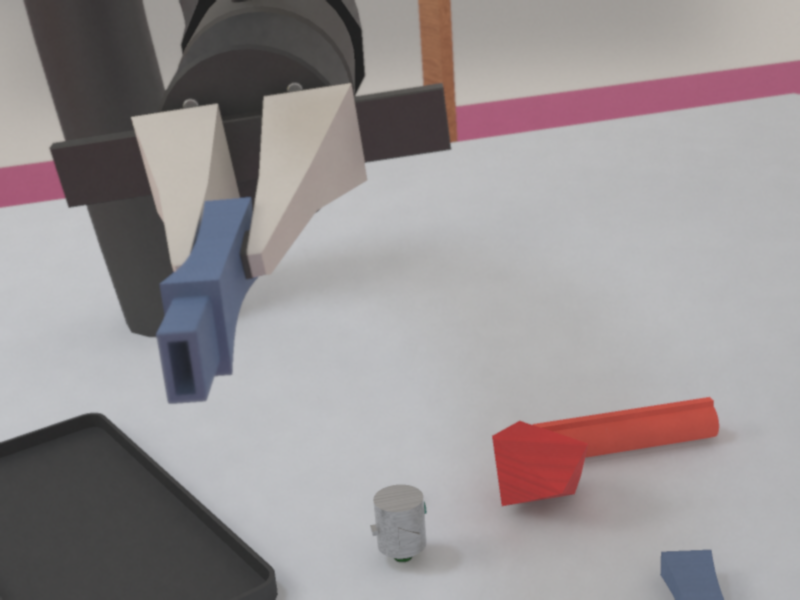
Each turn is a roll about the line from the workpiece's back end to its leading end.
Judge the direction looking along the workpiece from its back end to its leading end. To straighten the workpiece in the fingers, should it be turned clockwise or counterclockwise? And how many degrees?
clockwise, 4.5 degrees
